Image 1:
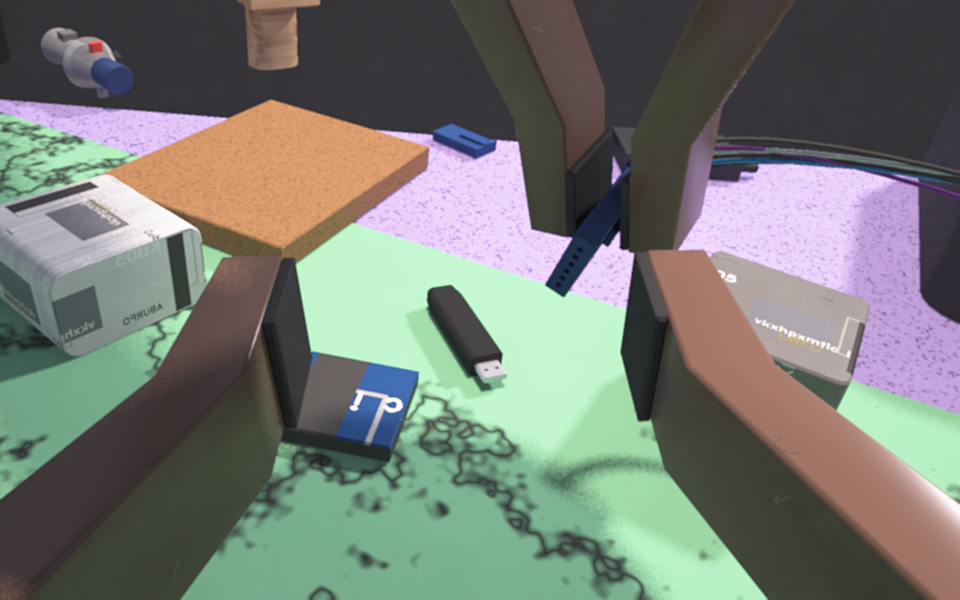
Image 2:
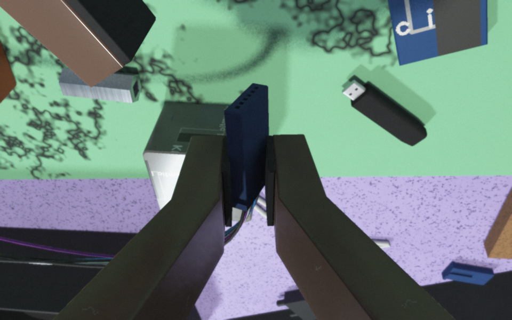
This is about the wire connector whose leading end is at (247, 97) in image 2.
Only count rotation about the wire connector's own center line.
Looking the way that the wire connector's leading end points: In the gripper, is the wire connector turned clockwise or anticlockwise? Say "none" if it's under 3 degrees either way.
anticlockwise

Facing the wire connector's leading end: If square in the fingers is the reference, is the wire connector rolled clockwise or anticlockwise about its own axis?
clockwise

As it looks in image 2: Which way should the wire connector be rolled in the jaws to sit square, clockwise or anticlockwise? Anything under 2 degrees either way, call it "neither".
anticlockwise

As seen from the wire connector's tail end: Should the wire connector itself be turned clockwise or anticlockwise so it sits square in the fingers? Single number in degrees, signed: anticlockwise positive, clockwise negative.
-26.5
